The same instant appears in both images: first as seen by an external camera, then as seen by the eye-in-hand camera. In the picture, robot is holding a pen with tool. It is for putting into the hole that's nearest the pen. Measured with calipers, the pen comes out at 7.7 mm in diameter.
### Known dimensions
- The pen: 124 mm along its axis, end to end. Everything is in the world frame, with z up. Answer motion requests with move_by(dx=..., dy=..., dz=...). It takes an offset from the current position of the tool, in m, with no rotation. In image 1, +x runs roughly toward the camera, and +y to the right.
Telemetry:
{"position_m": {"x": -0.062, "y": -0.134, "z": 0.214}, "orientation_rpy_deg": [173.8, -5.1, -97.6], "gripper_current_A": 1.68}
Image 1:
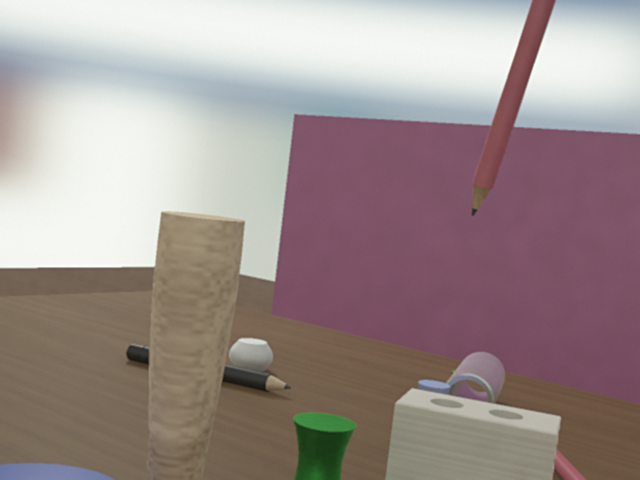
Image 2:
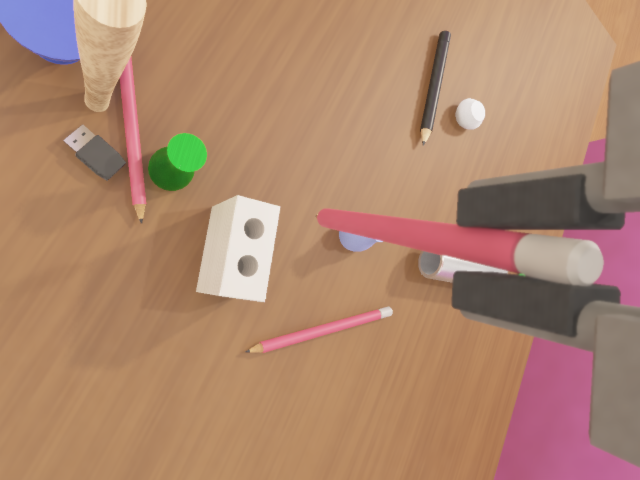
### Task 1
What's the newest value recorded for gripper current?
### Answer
1.68 A

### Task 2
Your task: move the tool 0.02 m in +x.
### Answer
move_by(dx=0.020, dy=0.000, dz=0.000)
